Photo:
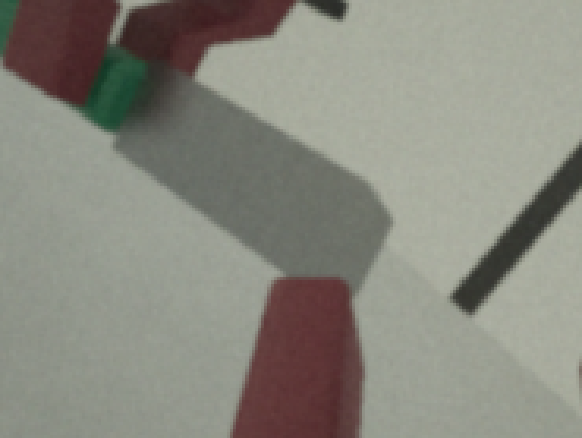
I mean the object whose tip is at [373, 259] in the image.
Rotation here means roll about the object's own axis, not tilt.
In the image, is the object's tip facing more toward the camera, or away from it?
Toward

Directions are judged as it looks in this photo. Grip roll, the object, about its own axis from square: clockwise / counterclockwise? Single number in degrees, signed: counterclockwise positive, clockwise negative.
0.0
